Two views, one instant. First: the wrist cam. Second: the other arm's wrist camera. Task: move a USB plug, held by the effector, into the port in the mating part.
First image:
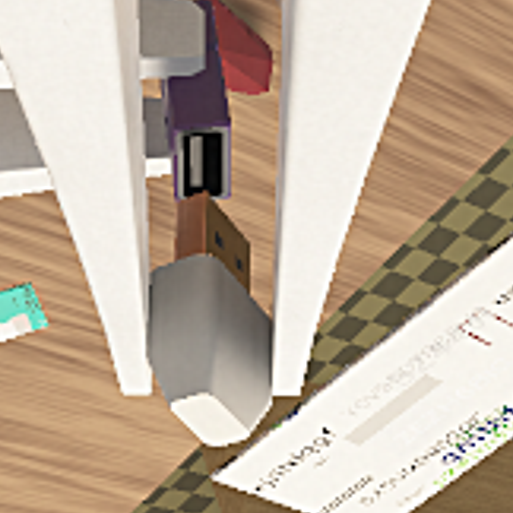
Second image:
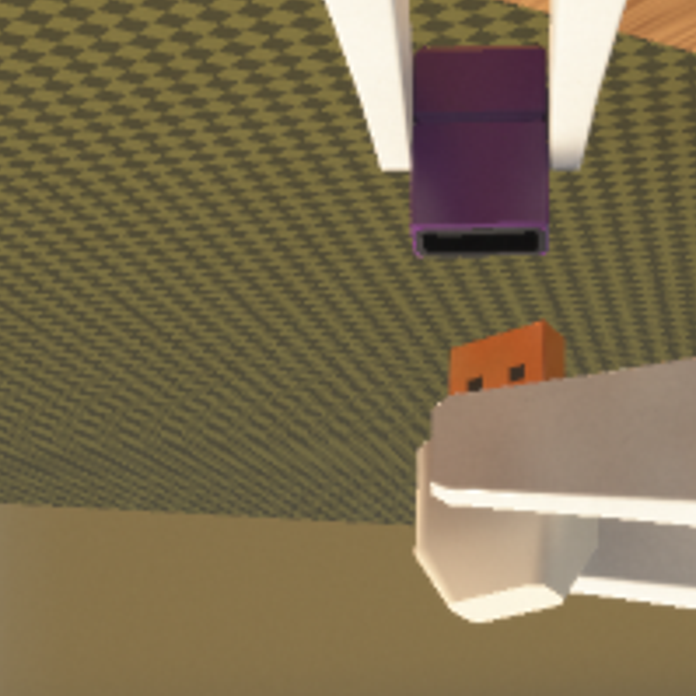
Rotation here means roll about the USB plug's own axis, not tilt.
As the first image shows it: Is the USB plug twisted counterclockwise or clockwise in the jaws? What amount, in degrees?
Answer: counterclockwise, 28.9°

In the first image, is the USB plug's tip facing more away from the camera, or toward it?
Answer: away

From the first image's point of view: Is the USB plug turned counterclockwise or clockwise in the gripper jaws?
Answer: counterclockwise

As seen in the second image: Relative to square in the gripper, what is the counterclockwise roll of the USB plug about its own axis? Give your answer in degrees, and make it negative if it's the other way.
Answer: 28.9

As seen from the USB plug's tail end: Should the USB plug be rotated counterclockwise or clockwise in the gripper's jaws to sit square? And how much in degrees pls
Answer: clockwise, 28.9°
